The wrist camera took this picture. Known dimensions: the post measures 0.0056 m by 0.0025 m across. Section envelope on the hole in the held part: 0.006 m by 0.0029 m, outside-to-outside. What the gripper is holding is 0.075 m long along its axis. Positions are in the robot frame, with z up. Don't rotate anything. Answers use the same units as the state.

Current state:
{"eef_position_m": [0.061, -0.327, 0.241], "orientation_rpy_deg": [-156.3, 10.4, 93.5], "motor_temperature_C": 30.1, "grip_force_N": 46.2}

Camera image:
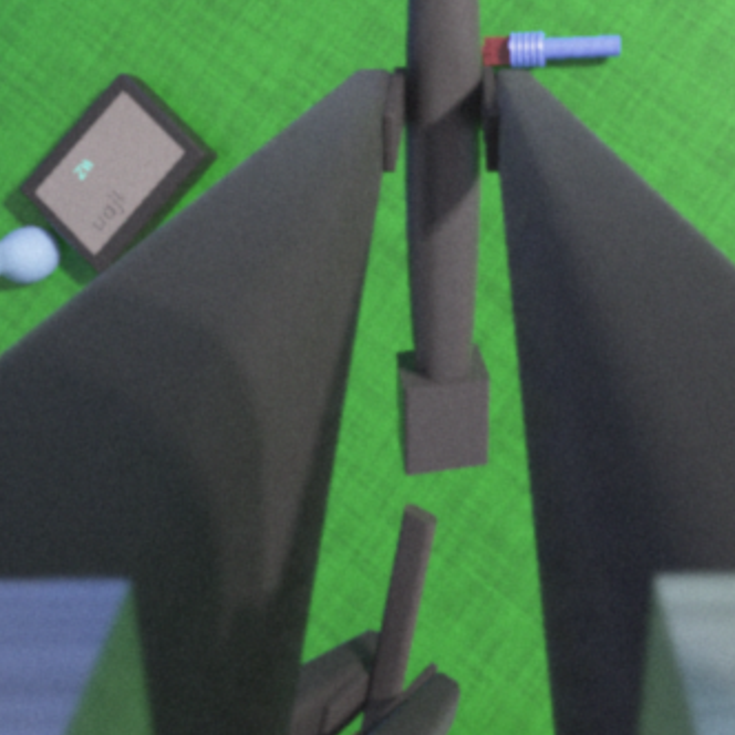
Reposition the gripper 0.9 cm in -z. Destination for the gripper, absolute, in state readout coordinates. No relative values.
[0.061, -0.327, 0.232]
